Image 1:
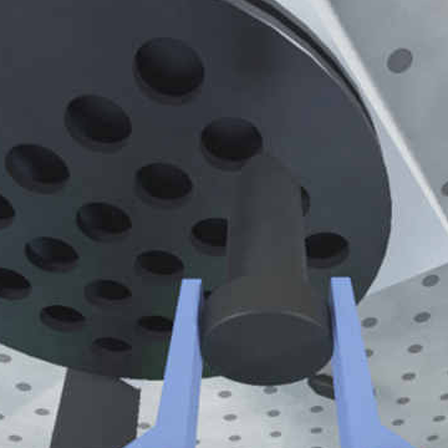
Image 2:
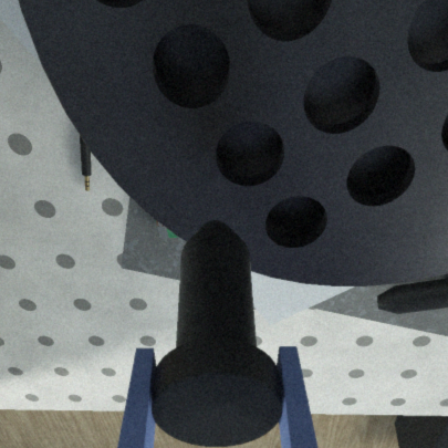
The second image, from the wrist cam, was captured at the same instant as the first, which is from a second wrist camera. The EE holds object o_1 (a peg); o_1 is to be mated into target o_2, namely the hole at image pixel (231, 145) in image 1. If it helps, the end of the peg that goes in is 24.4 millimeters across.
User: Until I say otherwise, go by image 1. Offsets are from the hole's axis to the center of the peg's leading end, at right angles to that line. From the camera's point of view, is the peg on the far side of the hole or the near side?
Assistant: The near side

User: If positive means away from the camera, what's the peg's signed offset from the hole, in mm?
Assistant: -14.0 mm

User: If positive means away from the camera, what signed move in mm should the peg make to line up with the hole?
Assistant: +14.0 mm

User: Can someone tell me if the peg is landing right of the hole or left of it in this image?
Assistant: It's landing right of it.

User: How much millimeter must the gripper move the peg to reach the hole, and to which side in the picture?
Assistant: 13.3 mm to the left
